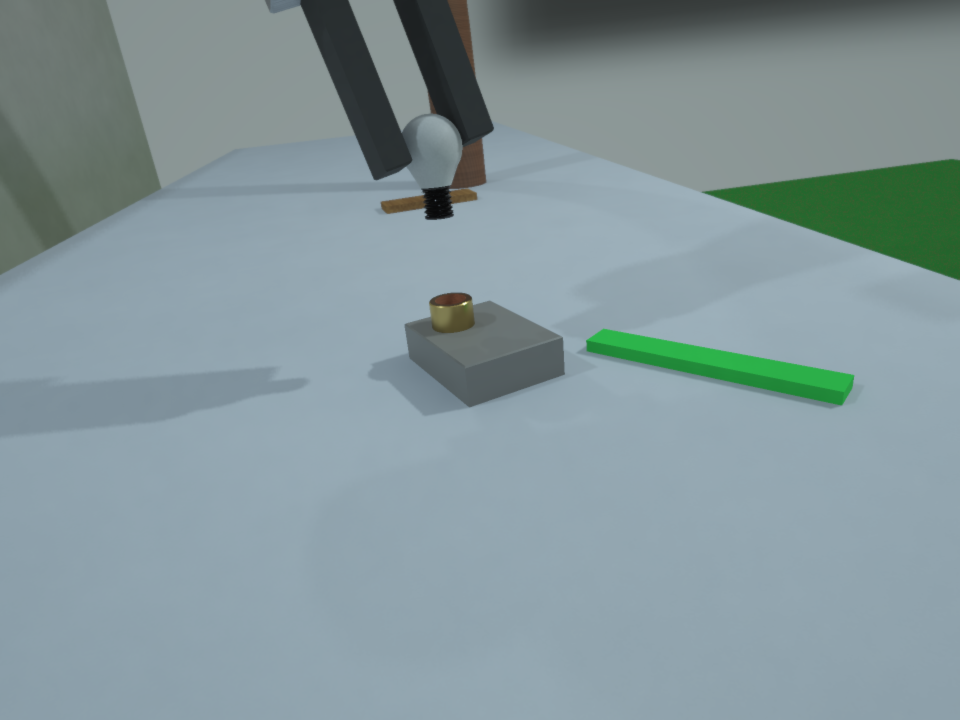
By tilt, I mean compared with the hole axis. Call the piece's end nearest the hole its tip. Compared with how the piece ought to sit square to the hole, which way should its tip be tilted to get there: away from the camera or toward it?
Away from the camera
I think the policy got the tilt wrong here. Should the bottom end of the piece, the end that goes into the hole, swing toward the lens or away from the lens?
away
